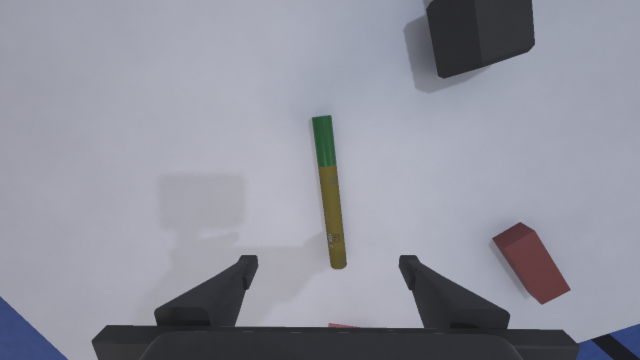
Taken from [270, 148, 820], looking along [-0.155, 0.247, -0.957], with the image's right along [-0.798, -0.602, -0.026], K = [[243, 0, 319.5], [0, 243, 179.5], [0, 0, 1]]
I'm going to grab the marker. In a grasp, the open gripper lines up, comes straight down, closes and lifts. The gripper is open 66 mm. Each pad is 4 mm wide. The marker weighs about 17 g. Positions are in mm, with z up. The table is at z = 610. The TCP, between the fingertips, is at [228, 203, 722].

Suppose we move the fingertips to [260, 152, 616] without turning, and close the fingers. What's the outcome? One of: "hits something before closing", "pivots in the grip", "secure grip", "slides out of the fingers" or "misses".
secure grip

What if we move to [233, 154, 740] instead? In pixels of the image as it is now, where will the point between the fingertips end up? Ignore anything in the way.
[400, 187]

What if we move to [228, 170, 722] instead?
[374, 209]

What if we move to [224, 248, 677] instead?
[292, 268]

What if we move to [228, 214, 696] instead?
[315, 247]
